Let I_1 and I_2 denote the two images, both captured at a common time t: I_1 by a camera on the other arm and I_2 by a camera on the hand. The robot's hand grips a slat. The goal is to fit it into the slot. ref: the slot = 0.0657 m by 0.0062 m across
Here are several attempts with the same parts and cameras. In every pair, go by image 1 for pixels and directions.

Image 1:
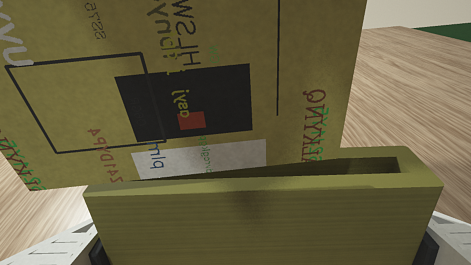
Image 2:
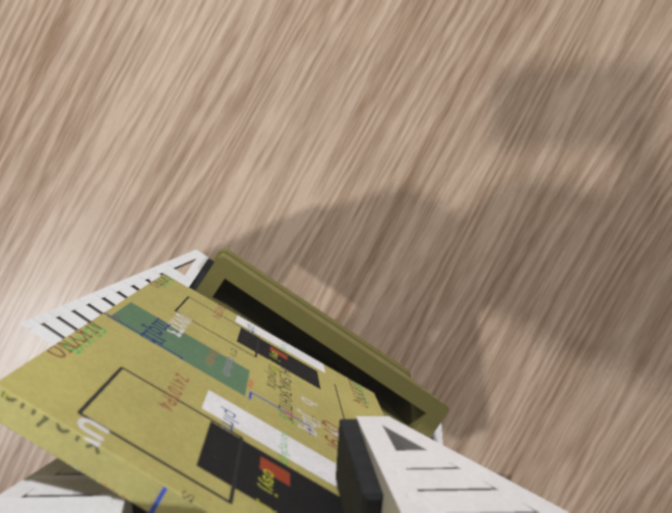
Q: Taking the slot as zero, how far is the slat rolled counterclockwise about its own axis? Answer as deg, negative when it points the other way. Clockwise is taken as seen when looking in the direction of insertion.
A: 4

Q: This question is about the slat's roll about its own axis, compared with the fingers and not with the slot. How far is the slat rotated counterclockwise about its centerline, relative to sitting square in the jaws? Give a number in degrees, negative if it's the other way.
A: -30

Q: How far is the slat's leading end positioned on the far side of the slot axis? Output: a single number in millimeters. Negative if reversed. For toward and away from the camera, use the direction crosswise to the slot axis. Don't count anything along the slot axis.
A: -3
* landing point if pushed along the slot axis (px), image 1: [188, 182]
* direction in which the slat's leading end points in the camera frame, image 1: [0.07, 0.81, 0.58]

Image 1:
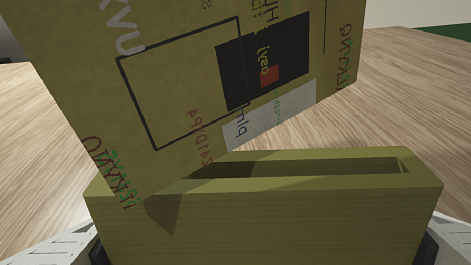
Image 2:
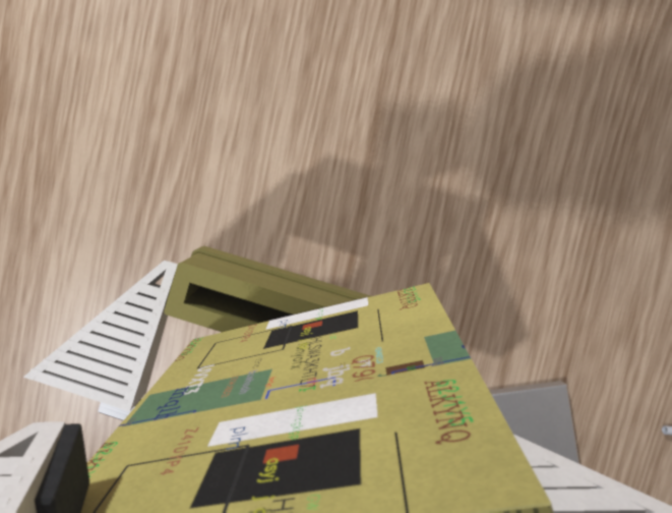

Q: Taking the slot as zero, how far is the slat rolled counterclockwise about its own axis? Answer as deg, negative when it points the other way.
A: 33

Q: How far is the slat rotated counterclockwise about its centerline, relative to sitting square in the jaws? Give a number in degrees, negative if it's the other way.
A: 17

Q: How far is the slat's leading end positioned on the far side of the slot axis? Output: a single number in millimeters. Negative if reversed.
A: 4
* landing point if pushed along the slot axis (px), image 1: [257, 158]
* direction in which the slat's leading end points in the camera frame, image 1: [0.15, 0.78, 0.60]
